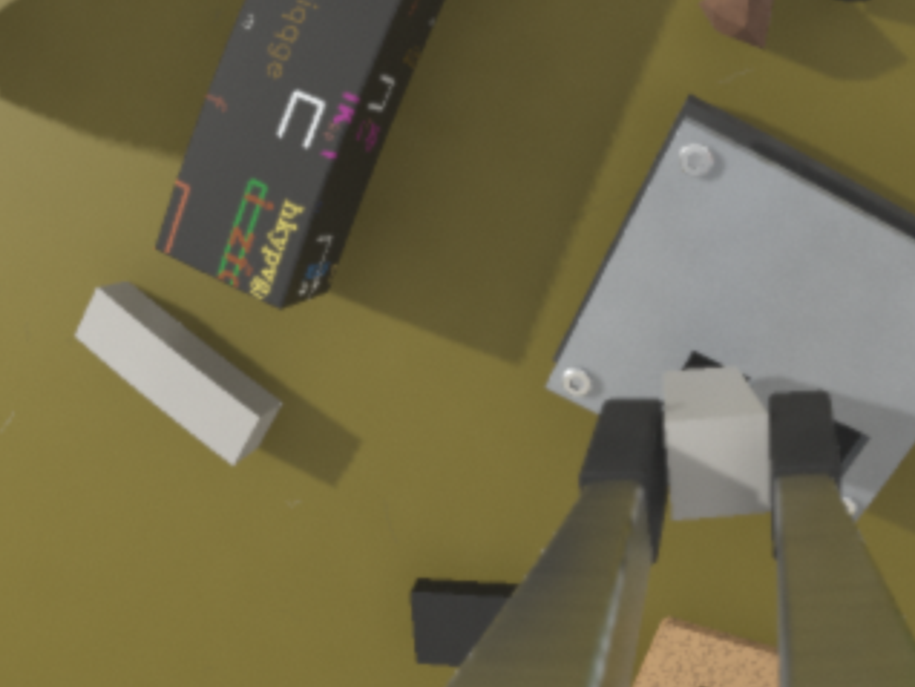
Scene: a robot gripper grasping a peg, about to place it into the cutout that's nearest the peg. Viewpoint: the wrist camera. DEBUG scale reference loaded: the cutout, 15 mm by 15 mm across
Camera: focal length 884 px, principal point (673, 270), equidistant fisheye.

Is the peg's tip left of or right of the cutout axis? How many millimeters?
Left, 1 mm
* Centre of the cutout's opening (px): (708, 392)
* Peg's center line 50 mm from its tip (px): (718, 462)
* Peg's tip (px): (702, 404)
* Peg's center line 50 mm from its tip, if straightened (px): (684, 558)
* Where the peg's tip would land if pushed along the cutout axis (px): (704, 384)
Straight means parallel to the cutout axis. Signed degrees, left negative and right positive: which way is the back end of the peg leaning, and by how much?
+3.9°
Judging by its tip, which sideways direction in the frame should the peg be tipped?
Right
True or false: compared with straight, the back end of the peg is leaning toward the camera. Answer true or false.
true
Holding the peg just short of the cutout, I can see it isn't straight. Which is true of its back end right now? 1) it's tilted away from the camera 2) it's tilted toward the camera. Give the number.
2
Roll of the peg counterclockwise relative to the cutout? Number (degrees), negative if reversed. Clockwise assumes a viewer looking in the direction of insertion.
32.1
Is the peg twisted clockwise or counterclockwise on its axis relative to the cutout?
Counterclockwise
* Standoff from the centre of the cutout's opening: 9 mm
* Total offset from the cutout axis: 2 mm
